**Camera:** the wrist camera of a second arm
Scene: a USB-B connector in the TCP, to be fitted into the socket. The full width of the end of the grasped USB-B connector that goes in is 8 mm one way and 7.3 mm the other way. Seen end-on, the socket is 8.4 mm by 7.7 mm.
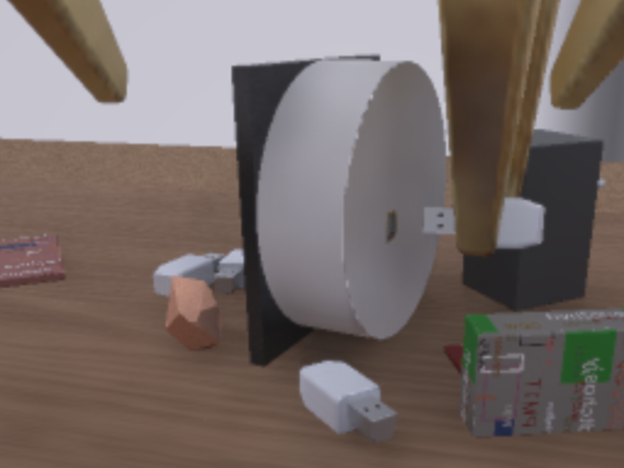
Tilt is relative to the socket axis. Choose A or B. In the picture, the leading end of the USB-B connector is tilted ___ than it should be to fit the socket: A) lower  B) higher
A

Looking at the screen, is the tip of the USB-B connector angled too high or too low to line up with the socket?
Too low

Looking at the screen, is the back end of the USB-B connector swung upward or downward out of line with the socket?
upward

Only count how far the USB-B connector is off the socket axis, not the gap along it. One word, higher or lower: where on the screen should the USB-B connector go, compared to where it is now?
lower
